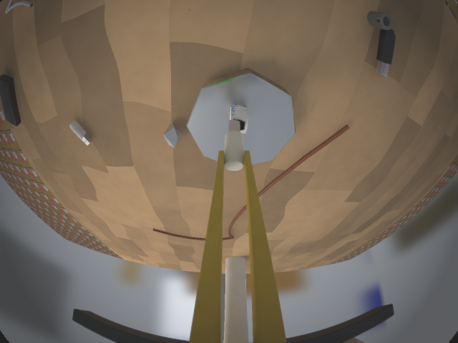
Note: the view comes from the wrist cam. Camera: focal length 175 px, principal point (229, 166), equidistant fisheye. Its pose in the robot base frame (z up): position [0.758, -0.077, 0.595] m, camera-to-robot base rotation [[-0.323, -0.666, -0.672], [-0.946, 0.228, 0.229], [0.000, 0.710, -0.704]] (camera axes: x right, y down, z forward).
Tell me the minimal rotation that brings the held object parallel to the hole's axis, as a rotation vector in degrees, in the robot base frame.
[5, 8, 0]

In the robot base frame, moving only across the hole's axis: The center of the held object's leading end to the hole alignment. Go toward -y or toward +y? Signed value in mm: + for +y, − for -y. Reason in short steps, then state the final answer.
Move to the right ≈ 3.2 mm, along [-0.24, -0.97, 0.00]
Move further from the camera ≈ 1.8 mm, along [-0.97, 0.24, 0.00]
y: 3.2 × -0.97 + 1.8 × 0.24 = -2.7 mm
Answer: -2.7

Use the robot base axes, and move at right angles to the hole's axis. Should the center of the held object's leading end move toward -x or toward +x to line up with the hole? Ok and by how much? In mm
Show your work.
Move to the right ≈ 3.2 mm, along [-0.24, -0.97, 0.00]
Move further from the camera ≈ 1.8 mm, along [-0.97, 0.24, 0.00]
x: 3.2 × -0.24 + 1.8 × -0.97 = -2.5 mm
Answer: -x, 2.5 mm

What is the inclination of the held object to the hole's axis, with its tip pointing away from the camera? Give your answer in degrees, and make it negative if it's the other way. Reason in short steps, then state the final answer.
Tip at (234, 124)
30 mm back along its center line: (233, 158)
If it were straight, that would be at (235, 152)
The difference has a component of 6.3 px further from the camera
At about 1.32 px/mm, that's 6.3 / 1.32 = 4.8 mm
Its rear end leans asin(4.8 / 30) = 9° that way, so its tip points nearer to the camera
Answer: -9

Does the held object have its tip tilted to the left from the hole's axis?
no

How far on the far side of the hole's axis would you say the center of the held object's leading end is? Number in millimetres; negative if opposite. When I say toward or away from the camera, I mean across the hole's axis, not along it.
-1.8

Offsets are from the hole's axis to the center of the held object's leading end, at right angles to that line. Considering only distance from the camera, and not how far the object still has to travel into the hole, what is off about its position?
It is too close to the camera

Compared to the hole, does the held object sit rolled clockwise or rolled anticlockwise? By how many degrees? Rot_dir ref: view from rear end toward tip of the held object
anticlockwise, 4°

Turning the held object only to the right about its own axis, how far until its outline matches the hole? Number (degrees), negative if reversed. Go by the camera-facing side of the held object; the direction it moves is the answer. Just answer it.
4

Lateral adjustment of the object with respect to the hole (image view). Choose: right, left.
Right

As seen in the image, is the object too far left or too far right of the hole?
Too far left
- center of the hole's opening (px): (239, 125)
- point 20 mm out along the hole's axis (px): (240, 142)
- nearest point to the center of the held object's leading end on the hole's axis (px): (239, 126)
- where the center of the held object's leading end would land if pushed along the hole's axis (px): (234, 123)
